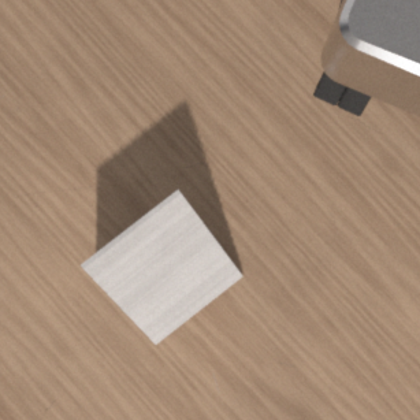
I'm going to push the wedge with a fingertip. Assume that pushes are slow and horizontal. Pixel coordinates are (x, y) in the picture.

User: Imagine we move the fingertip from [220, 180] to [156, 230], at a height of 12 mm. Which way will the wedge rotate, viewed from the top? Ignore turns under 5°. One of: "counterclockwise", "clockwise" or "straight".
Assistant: counterclockwise
